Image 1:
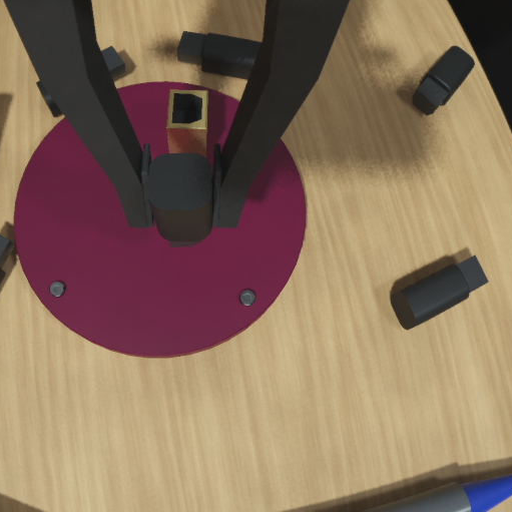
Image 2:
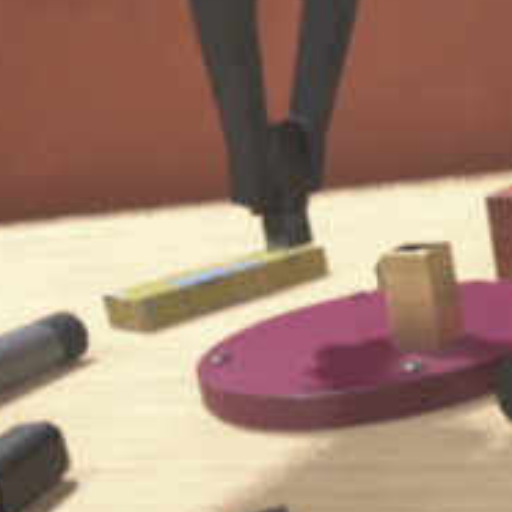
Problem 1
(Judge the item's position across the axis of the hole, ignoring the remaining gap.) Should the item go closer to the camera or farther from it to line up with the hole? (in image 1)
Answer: Farther

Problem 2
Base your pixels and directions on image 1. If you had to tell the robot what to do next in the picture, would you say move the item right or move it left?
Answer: I'd say move it right.
